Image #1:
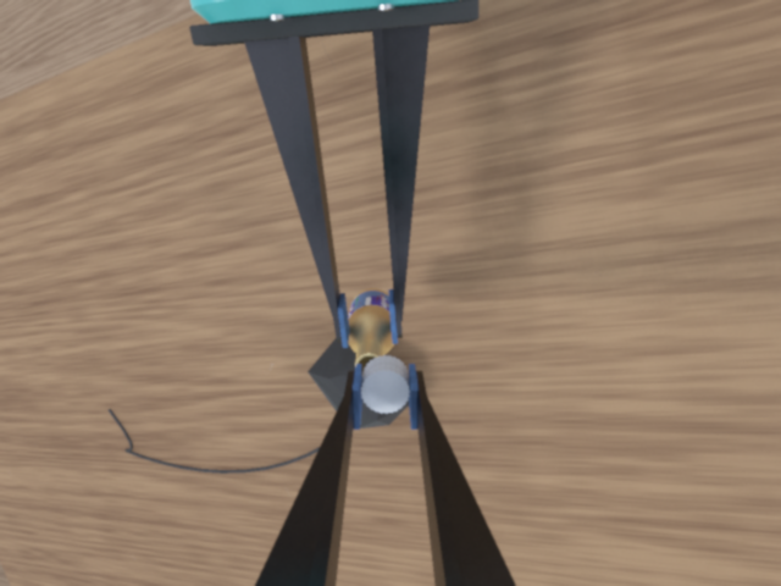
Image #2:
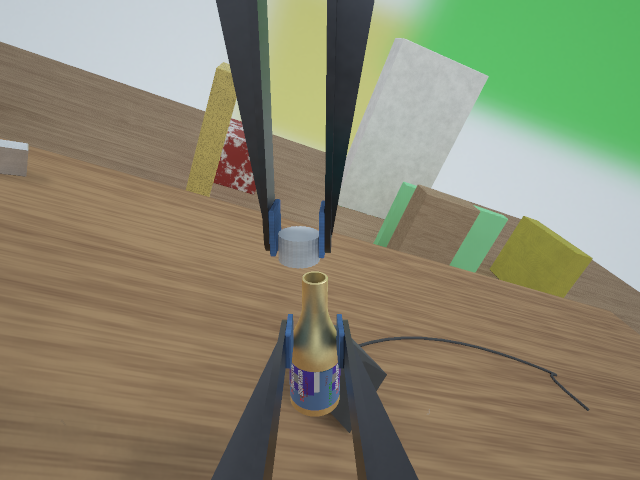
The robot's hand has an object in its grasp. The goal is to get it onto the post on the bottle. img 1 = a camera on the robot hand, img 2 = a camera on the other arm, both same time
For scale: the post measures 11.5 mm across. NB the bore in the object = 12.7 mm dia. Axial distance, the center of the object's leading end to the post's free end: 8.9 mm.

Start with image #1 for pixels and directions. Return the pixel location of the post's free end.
(369, 366)

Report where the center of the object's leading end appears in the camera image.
(385, 376)

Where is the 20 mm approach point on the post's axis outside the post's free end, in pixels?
(367, 391)

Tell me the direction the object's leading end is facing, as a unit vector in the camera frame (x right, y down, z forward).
[0.02, -0.31, 0.95]

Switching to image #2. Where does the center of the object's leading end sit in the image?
(299, 259)

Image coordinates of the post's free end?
(314, 277)

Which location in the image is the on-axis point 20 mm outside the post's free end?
(314, 235)

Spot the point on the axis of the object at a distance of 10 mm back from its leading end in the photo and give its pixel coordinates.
(299, 237)

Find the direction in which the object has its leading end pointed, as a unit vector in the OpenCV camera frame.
[-0.02, 0.93, 0.36]

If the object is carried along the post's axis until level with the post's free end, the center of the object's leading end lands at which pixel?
(299, 277)

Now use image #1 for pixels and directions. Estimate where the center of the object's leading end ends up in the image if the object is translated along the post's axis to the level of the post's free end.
(385, 365)

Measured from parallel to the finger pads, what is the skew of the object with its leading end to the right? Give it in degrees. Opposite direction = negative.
1

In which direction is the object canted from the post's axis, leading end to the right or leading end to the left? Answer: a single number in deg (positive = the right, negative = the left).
1

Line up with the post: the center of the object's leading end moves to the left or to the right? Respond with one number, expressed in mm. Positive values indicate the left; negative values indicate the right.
6.7

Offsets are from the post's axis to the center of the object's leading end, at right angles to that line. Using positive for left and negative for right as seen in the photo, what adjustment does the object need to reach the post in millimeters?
+6.7 mm
